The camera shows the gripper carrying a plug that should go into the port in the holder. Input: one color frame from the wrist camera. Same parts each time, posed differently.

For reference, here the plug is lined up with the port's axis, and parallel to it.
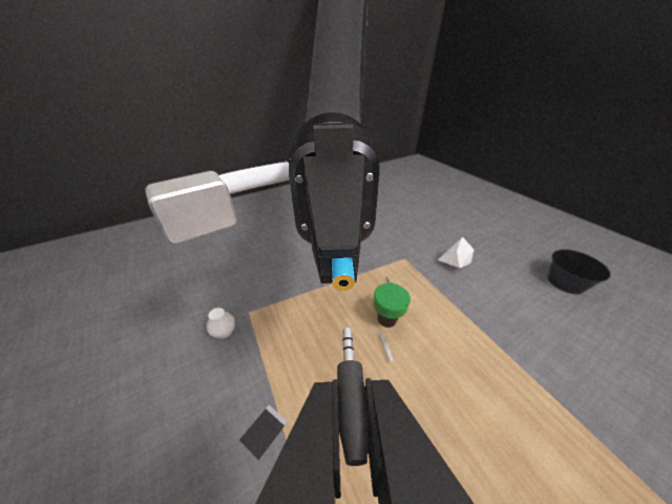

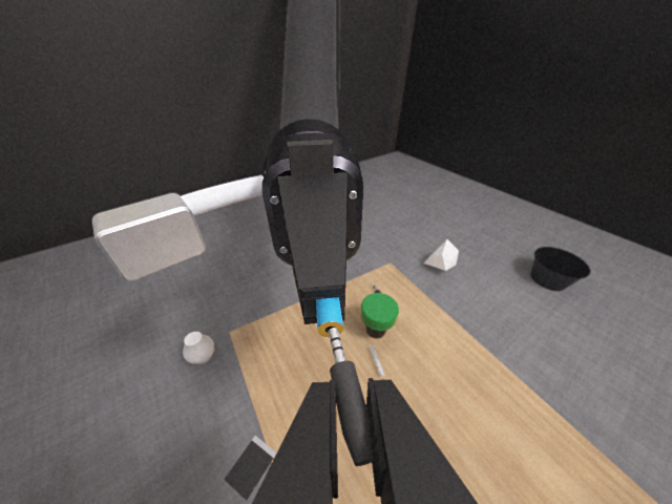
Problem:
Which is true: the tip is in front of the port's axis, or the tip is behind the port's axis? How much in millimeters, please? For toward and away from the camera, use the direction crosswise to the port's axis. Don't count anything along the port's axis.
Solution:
In front, 3.7 mm

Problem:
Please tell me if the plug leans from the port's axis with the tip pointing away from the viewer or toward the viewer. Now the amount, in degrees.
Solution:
Toward, 1.6°

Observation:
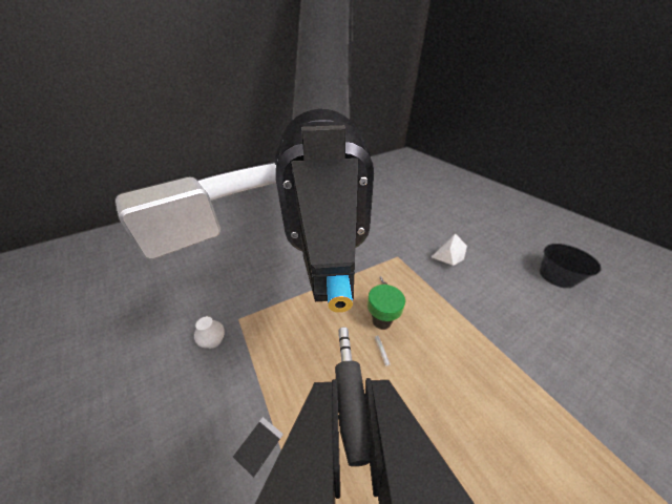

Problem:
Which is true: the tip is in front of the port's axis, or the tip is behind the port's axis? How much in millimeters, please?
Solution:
0.0 mm

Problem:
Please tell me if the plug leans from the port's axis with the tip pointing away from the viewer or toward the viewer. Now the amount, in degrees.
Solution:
0.0°

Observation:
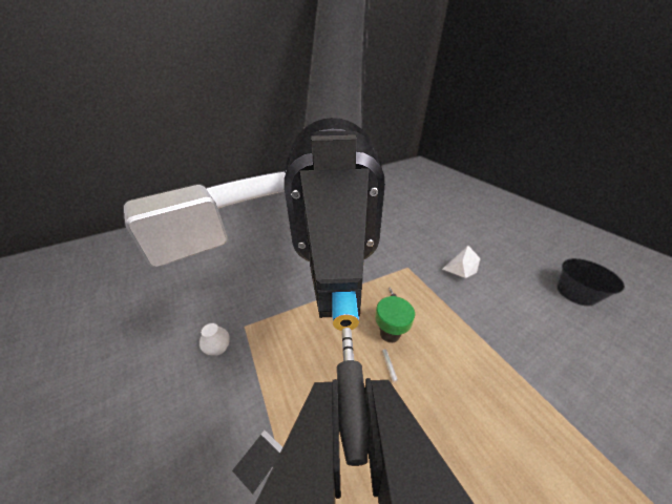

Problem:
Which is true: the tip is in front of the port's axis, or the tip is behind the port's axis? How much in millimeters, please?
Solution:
In front, 0.1 mm

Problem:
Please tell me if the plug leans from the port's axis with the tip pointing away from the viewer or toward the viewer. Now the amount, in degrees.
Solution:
Away, 0.2°

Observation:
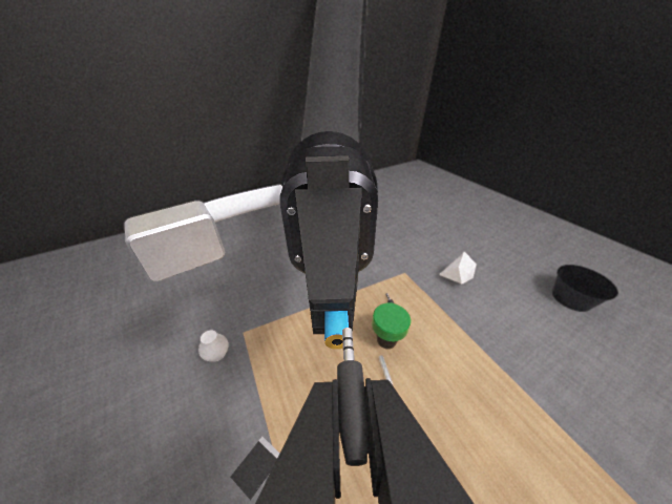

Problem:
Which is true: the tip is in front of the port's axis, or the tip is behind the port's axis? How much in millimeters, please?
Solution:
In front, 9.3 mm

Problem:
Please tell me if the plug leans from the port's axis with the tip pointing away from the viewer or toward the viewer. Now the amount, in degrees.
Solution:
0.0°

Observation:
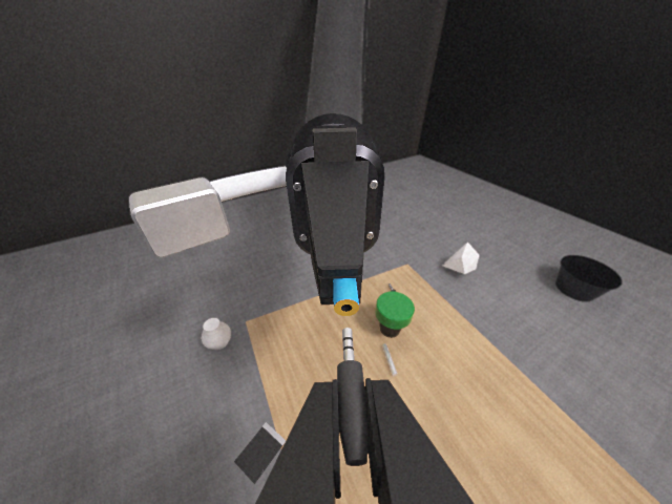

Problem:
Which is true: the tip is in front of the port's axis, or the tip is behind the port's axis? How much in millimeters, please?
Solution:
Behind, 1.8 mm

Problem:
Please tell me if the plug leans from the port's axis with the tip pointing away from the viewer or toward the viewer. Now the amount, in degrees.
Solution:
0.0°
